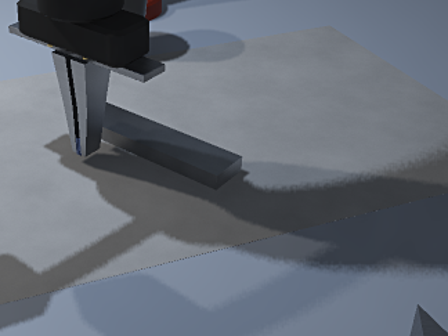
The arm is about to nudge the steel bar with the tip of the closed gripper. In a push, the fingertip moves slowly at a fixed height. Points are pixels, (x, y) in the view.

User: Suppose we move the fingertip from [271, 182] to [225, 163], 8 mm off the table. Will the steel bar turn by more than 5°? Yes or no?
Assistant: No
